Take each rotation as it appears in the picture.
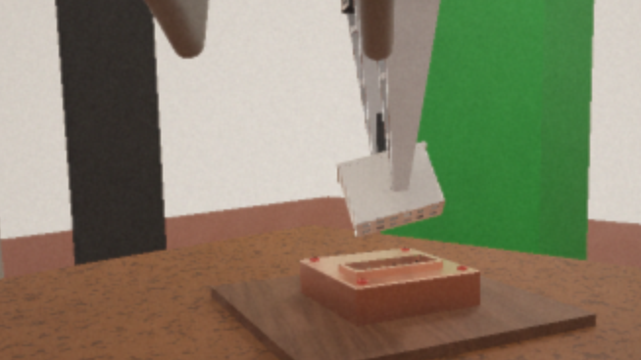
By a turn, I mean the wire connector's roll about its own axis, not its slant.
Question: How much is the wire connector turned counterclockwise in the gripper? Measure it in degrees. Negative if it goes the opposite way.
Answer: +4
